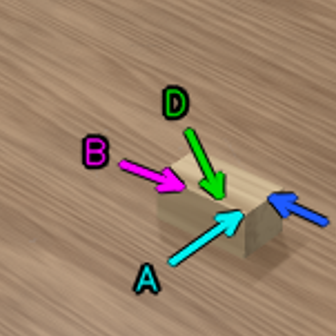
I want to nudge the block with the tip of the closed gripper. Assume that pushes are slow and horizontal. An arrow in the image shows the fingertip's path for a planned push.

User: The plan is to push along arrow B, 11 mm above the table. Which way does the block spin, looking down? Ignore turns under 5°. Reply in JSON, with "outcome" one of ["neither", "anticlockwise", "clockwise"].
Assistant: {"outcome": "neither"}
